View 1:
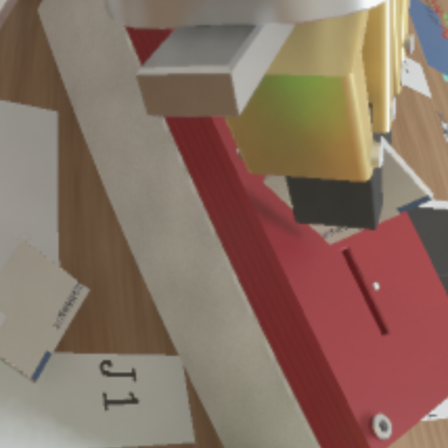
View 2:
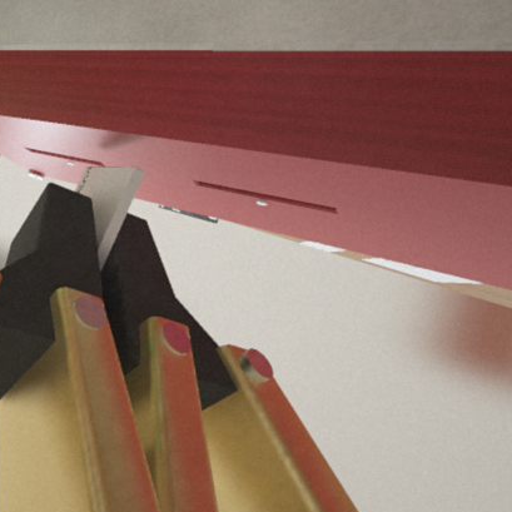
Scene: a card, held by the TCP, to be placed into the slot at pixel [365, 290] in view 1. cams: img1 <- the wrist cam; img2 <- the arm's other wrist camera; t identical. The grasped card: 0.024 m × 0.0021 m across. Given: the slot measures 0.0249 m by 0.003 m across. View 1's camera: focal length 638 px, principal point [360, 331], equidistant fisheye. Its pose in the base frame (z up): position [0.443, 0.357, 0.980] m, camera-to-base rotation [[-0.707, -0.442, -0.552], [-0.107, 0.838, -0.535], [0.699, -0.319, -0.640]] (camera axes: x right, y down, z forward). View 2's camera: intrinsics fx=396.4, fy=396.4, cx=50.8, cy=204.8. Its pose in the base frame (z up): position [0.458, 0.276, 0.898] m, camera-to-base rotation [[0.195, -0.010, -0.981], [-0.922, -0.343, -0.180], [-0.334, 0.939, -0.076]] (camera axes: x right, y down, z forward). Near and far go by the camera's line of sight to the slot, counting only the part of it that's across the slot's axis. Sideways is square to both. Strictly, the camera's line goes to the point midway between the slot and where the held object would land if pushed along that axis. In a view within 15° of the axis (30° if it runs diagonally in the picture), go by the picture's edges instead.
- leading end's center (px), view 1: [298, 211]
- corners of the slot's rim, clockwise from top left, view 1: [341, 249], [348, 247], [389, 331], [383, 335]
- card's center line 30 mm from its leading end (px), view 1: [393, 163]
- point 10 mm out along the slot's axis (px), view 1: [393, 276]
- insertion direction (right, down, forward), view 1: [-0.70, 0.32, 0.64]
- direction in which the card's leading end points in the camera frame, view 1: [-0.74, 0.23, 0.64]
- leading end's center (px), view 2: [111, 168]
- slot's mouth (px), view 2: [62, 156]
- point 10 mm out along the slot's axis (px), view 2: [50, 191]
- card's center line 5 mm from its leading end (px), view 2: [101, 191]
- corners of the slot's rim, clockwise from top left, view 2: [25, 147], [99, 162], [104, 166], [31, 151]
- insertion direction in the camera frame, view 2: [0.33, -0.94, 0.08]
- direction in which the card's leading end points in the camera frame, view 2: [0.41, -0.91, 0.02]
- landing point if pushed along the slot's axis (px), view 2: [118, 147]
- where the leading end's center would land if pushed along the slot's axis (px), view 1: [286, 219]
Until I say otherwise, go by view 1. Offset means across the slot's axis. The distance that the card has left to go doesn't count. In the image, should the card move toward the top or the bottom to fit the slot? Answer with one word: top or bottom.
bottom
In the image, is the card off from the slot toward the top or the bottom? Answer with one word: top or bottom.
top
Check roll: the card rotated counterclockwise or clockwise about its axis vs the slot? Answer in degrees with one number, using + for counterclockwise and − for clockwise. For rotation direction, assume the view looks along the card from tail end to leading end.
37
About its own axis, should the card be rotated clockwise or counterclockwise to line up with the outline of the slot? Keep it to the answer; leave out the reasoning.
clockwise
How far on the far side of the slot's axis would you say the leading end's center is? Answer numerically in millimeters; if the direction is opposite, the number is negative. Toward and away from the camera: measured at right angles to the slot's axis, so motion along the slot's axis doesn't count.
-13
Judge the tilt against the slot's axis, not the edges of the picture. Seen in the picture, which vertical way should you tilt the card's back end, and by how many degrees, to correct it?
Up, 6°
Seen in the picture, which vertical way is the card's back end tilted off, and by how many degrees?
Down, 6°
